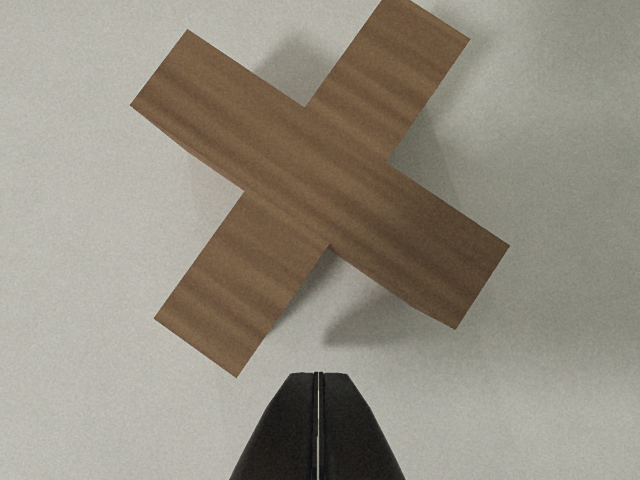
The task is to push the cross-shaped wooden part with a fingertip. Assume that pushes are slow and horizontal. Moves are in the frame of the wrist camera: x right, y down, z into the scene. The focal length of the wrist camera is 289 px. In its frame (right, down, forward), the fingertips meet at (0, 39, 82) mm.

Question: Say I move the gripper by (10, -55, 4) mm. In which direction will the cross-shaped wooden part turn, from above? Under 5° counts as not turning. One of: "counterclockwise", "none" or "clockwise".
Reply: counterclockwise

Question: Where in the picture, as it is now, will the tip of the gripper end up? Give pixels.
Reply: (352, 186)

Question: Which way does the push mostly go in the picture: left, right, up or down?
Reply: up

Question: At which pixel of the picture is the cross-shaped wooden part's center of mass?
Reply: (317, 189)

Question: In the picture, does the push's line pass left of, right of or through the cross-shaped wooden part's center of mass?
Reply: Right of it
